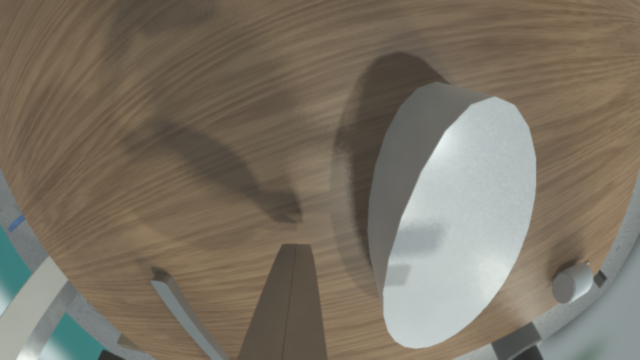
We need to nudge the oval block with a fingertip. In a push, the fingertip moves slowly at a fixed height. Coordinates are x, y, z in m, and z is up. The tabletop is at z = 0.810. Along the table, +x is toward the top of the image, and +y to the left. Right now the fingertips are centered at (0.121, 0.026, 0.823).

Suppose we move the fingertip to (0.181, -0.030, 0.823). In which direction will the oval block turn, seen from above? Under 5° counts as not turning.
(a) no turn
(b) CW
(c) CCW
b
